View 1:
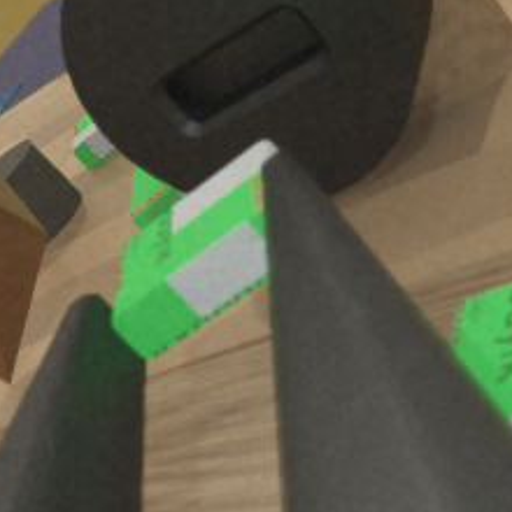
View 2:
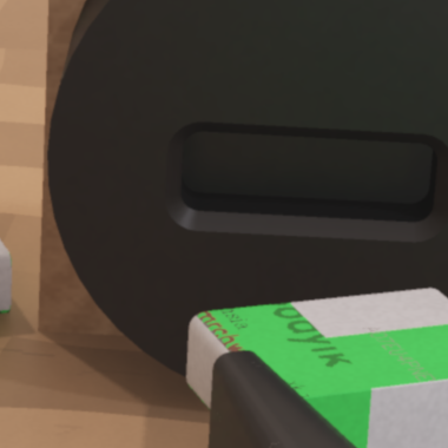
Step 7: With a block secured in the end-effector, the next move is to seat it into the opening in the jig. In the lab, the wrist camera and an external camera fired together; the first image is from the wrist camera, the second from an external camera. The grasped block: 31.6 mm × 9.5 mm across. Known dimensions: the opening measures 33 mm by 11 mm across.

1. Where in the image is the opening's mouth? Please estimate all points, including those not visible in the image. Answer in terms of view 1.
[237, 74]

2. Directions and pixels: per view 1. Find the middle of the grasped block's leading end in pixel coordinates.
[208, 213]

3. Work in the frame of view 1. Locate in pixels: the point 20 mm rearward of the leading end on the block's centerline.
[209, 271]

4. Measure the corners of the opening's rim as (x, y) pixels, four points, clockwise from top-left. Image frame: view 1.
[156, 92], [288, 9], [324, 56], [192, 132]

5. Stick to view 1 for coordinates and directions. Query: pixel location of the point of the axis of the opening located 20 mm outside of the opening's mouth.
[209, 135]

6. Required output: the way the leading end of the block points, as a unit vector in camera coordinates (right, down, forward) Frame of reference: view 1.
[0.00, -0.45, 0.89]

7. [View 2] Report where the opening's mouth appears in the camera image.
[309, 182]

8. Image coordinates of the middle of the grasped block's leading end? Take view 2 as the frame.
[316, 337]

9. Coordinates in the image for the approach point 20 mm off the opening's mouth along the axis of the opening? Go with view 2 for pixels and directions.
[314, 240]

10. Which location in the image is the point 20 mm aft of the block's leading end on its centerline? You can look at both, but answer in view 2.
[389, 409]

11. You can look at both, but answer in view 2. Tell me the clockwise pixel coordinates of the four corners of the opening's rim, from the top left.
[183, 135], [440, 149], [433, 228], [179, 215]

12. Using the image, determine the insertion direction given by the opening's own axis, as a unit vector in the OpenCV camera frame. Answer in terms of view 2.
[-0.06, -0.33, 0.94]

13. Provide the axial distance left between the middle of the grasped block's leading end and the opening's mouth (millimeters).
35.3 mm

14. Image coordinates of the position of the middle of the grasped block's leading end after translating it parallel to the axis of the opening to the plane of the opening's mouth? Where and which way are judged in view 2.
[308, 225]

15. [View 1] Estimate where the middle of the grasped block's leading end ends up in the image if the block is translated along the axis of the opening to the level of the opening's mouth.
[257, 97]

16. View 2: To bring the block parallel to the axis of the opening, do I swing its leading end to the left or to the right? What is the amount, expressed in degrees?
Right, 21°

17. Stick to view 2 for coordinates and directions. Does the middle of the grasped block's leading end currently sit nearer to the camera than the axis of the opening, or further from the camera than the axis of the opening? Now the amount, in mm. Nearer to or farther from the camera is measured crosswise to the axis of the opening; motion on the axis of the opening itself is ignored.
Further, 5.9 mm

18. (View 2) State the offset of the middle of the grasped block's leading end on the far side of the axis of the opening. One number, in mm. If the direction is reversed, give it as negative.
5.9

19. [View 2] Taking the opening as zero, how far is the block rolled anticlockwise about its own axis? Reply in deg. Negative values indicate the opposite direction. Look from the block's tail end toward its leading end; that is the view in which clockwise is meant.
0

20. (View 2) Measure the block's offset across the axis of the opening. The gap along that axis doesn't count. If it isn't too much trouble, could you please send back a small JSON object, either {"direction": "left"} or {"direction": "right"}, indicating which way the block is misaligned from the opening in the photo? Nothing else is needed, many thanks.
{"direction": "left"}

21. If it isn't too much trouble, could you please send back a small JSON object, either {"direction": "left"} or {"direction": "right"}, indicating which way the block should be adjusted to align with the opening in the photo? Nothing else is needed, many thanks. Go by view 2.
{"direction": "right"}

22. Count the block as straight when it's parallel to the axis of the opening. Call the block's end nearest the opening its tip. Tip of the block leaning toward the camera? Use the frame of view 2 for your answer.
Yes

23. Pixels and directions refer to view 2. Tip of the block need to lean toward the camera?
No
